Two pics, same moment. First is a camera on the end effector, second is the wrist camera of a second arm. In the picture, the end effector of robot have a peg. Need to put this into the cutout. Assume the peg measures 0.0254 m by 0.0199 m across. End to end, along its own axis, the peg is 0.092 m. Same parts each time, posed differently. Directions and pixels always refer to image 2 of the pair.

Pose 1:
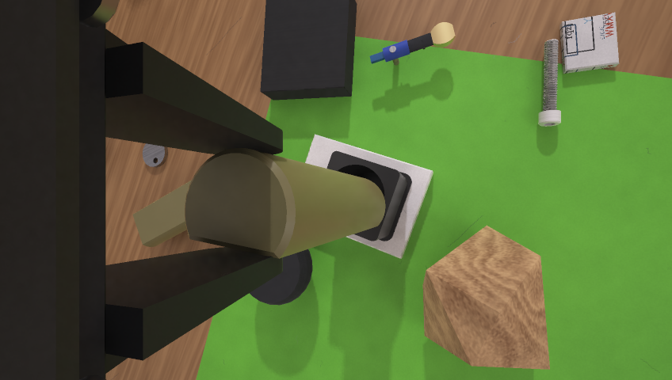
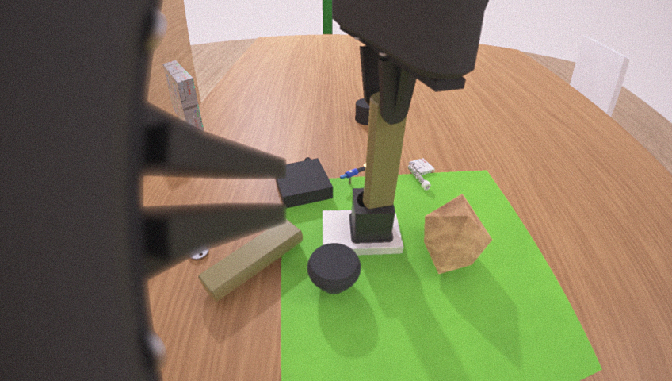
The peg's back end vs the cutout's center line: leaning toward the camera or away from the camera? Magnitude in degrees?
3° toward

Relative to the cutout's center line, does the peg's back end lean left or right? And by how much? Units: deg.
1° right

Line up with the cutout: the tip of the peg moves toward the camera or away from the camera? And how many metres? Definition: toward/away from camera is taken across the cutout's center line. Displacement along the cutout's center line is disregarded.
0.003 m away

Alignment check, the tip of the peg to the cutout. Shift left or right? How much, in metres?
0.004 m left
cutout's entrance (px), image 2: (373, 200)

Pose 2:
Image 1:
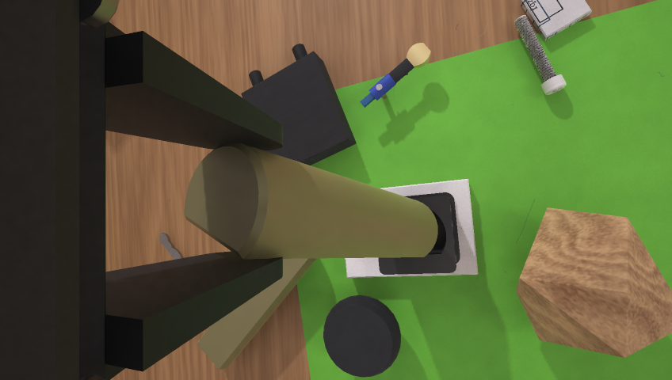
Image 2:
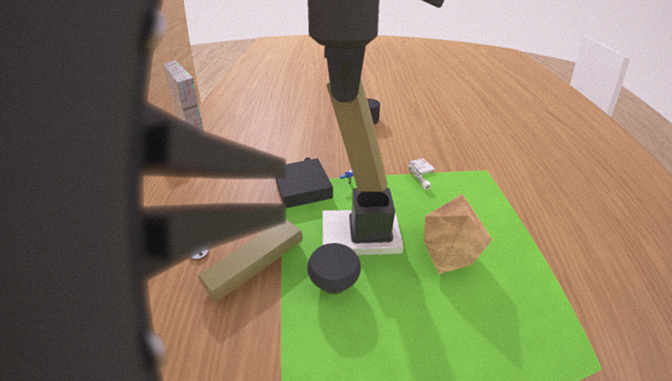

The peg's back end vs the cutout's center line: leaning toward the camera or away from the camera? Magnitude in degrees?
6° away

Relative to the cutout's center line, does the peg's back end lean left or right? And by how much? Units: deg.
17° left

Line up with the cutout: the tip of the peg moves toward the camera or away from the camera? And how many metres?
0.003 m toward

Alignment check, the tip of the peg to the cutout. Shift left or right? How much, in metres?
0.001 m right
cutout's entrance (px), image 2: (373, 200)

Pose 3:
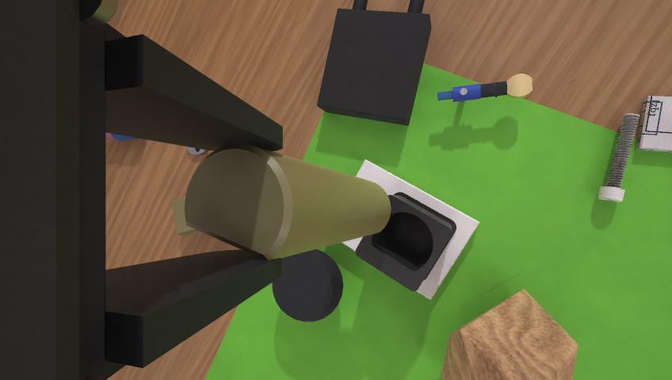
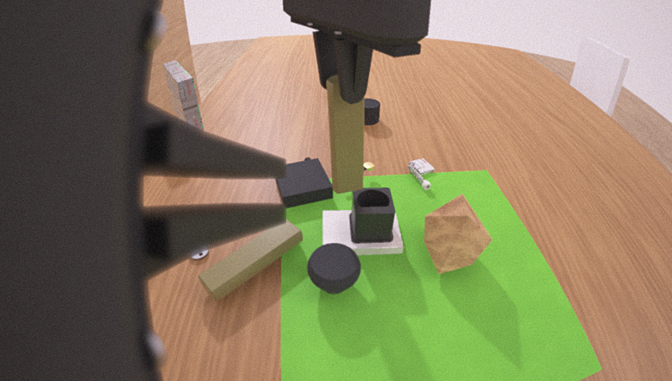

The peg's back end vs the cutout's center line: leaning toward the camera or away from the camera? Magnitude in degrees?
0°

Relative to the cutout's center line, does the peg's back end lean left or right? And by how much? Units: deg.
2° left

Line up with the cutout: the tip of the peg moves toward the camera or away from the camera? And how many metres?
0.003 m toward

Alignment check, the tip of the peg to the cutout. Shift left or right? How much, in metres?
0.022 m right
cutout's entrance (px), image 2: (373, 200)
